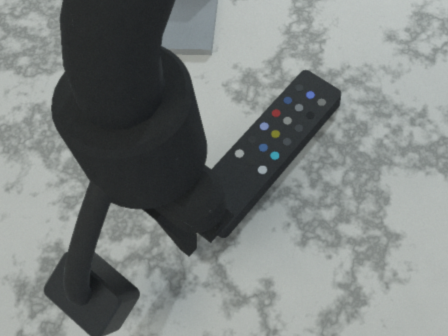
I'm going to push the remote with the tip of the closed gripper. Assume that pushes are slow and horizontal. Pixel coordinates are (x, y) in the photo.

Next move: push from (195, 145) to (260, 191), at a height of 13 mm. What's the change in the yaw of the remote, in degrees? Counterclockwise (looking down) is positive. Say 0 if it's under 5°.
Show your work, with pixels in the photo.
In the photo, it goes mostly right.
The center of mass is at (266, 149).
The push's line passes below the center of mass.
Pushing right, below the center of mass, turns it counterclockwise.
Answer: 30
